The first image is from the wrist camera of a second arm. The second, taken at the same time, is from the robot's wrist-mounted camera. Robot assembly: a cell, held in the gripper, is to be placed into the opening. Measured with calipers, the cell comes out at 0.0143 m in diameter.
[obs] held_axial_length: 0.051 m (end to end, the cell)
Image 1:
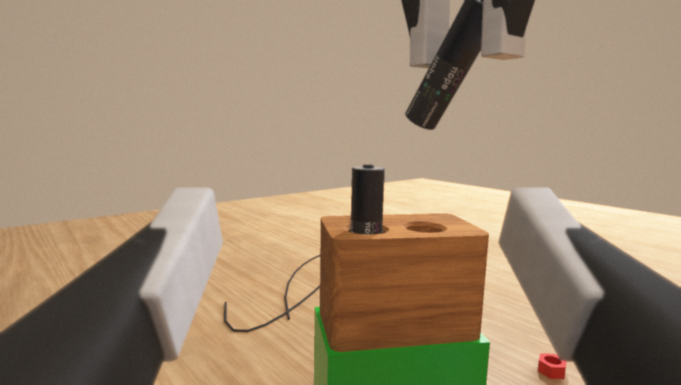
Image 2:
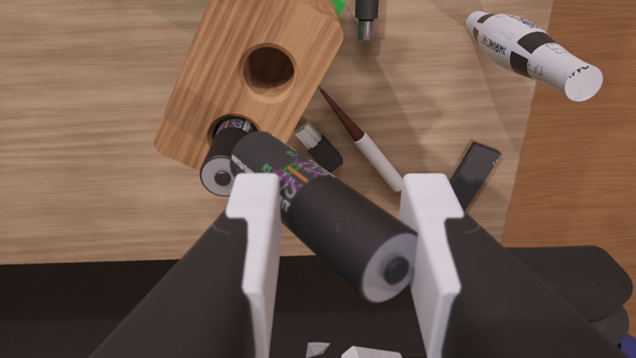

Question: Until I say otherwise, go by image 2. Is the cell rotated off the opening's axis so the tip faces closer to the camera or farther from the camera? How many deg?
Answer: 11° farther
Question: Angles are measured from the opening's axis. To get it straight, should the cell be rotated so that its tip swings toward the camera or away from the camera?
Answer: Toward the camera
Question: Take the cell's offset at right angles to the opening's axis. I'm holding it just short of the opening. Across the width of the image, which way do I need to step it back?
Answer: To the left.
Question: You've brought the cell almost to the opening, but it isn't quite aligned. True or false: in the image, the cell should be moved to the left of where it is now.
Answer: True
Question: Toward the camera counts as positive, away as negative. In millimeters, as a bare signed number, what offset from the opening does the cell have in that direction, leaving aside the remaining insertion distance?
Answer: -6.8
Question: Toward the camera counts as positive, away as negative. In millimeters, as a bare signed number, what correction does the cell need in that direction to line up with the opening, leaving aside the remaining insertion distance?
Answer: 6.8
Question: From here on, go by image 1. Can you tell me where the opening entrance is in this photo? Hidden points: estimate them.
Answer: [424, 226]
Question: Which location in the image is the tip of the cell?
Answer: [419, 120]
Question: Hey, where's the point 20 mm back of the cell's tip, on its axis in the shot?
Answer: [443, 78]
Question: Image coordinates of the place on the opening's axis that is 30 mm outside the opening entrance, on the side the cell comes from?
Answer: [427, 161]
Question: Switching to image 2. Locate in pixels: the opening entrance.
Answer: [268, 74]
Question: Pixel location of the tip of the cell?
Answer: [255, 158]
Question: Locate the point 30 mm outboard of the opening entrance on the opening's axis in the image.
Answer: [259, 105]
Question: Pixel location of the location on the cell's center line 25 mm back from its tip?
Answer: [311, 202]
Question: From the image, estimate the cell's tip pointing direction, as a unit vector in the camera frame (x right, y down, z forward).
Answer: [-0.55, -0.40, 0.73]
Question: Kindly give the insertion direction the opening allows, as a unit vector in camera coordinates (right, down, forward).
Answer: [-0.02, -0.49, 0.87]
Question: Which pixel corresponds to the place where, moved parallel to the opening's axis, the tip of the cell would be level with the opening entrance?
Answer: [270, 95]
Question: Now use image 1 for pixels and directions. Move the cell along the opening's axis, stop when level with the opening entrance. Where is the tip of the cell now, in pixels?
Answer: [414, 229]
